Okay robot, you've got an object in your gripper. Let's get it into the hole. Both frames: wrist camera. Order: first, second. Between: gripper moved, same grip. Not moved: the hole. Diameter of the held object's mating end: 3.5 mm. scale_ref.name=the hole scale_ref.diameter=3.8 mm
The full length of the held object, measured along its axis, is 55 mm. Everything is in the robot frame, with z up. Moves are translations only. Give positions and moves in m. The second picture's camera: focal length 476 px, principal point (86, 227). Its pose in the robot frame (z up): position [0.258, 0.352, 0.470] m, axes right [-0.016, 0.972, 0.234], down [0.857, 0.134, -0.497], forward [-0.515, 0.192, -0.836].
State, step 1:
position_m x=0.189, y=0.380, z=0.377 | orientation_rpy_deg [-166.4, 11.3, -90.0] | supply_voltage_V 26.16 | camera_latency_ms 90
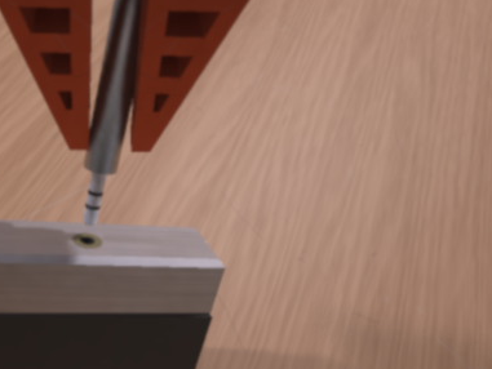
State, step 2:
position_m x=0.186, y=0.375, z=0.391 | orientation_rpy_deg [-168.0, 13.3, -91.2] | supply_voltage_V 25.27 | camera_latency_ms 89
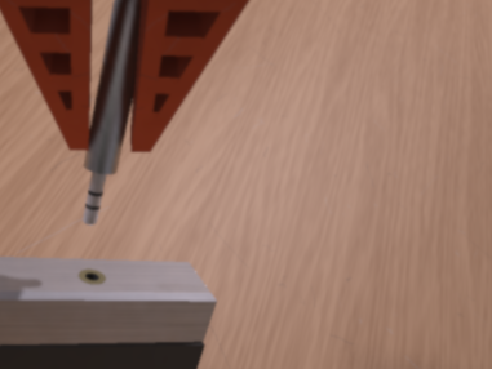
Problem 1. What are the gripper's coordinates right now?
x=0.186, y=0.375, z=0.391
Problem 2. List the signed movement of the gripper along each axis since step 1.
x=-0.003, y=-0.005, z=0.014
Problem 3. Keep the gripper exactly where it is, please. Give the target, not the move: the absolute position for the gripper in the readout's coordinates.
x=0.186, y=0.375, z=0.391
